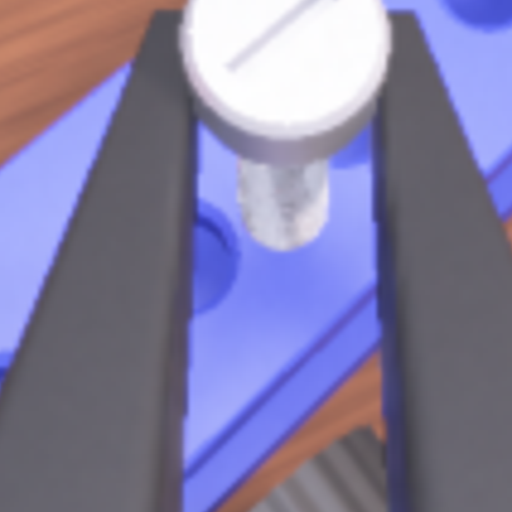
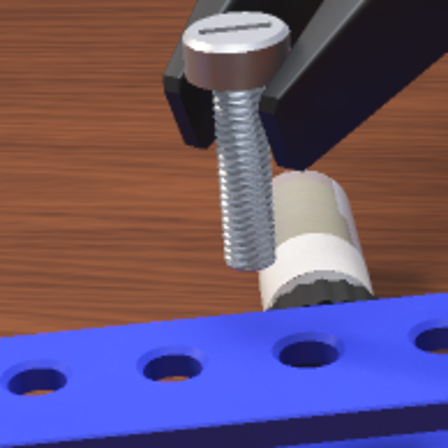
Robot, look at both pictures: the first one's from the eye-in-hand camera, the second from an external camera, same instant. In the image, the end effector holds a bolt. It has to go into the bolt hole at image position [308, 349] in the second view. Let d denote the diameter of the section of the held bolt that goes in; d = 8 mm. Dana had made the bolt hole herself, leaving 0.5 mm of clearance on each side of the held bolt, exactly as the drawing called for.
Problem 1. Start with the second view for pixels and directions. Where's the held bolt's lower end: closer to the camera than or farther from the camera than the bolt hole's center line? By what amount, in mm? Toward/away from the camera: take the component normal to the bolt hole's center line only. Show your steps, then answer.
The second view: tip at [251, 260], bolt hole at [308, 349]
The first view: tip at [282, 206], bolt hole at [181, 256]
Let g be the gap along the axis, d the offset away from the second view's camera, and s the offset to the right in the second view
s ≈ -7.8 mm
In the second view it looks 13.7 mm out along the axis: 0.87 g + 0.5 d + 0.01 s = 13.7
In the first view it looks 2.4 mm out along the axis: 0.3 g - 0.86 d - 0.41 s = 2.4
Solving: g = 12.7 mm, d = 5.4 mm
Answer: Farther, 5.4 mm
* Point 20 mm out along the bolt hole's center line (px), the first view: [171, 179]
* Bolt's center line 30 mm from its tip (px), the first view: [284, 68]
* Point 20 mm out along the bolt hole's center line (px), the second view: [302, 230]
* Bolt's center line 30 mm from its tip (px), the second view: [238, 74]
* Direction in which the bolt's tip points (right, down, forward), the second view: [0.10, 0.89, 0.43]
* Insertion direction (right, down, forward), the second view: [0.10, 0.89, 0.44]
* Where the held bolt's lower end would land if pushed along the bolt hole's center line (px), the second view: [255, 334]
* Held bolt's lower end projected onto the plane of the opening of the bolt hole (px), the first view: [282, 254]

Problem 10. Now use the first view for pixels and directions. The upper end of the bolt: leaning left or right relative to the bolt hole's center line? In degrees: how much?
0°
